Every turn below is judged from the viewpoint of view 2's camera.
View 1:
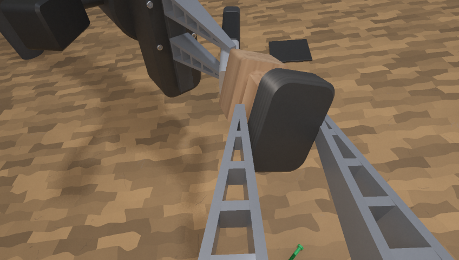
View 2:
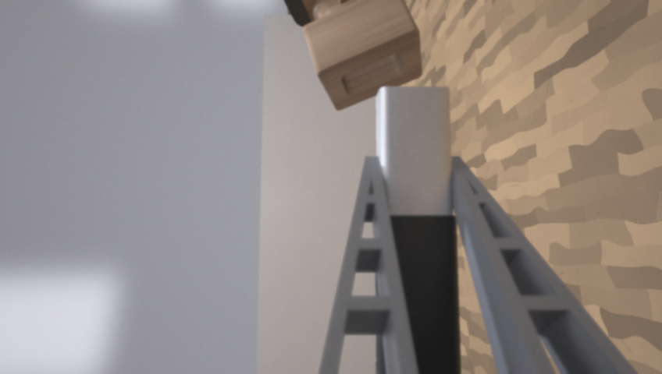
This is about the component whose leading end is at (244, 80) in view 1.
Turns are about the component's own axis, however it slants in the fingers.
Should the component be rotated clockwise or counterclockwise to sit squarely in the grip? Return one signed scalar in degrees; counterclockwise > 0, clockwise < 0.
-12

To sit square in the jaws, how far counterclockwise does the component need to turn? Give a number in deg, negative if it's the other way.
-12
